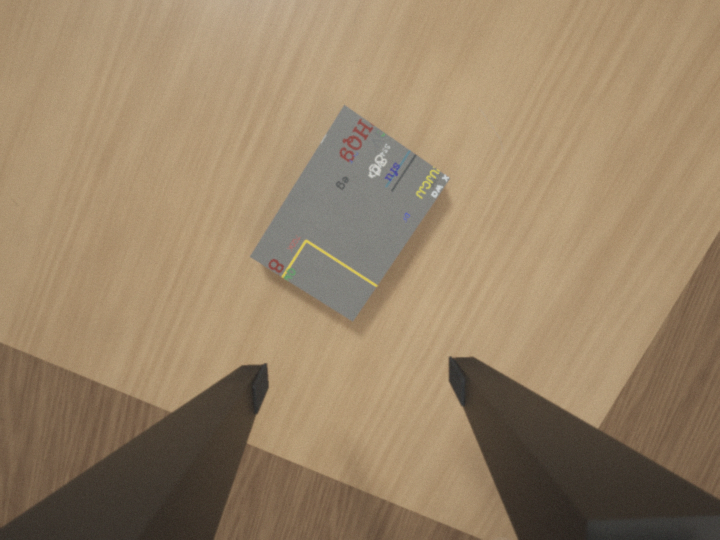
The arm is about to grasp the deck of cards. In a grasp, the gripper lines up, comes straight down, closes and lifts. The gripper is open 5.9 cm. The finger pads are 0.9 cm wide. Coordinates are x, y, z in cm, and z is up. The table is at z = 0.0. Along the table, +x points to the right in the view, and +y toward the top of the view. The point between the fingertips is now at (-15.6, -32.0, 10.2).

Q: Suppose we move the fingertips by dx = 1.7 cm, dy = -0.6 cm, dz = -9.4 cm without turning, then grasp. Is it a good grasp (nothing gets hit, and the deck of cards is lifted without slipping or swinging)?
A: No.
